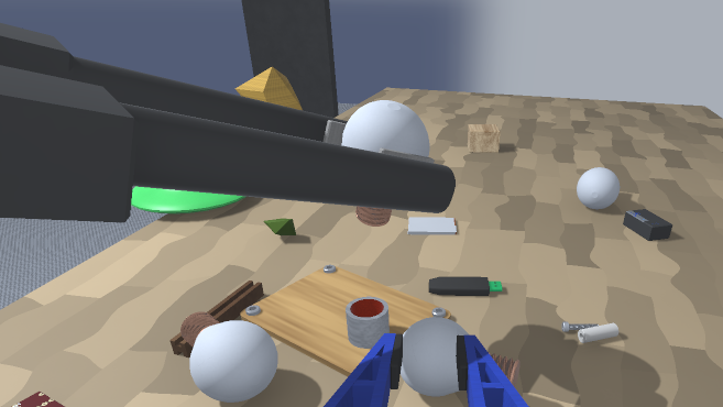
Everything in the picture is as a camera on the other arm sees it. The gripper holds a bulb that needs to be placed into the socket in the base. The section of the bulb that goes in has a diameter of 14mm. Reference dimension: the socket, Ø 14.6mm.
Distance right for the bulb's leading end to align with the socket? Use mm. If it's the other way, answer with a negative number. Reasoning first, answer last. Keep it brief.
Leading end at [372, 216], socket at [367, 307]
Gap along the axis ≈ 41.6 mm
Pushed straight in, it lands at [377, 303]
Its miss has a component of 10.6 px right
Scale that way ≈ 2.32 px/mm
Offset = 10.6 / 2.32 = 4.6 mm
Answer: -4.6
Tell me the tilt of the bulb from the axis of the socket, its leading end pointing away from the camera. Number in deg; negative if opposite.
17
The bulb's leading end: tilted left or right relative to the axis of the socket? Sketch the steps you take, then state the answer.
Leading end at [372, 216]
30 mm back along its center line: [385, 150]
If it were straight, that would be at [368, 139]
The difference has a component of 15.5 px right
At about 2.8 px/mm, that's 15.5 / 2.8 = 5.5 mm
Its top leans asin(5.5 / 30) = 11° that way, so its leading end points left
Answer: Left
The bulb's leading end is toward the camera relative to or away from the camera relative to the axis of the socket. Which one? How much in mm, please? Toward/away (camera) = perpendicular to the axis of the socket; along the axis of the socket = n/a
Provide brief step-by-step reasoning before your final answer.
Leading end at [372, 216], socket at [367, 307]
Gap along the axis ≈ 41.6 mm
Pushed straight in, it lands at [377, 303]
Its miss has a component of 3.4 px away from the camera
Scale that way ≈ 1.26 px/mm
Offset = 3.4 / 1.26 = 2.7 mm
Answer: 2.7 mm away
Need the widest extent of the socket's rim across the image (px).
34
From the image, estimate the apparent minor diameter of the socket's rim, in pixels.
18
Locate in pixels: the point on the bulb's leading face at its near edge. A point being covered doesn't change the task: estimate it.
[372, 227]
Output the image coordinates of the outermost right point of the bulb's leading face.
[389, 217]
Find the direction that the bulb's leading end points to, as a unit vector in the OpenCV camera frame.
[-0.25, 0.67, 0.69]
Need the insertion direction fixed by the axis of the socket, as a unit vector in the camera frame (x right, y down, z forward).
[-0.03, 0.86, 0.51]
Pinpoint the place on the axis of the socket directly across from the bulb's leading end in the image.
[361, 219]
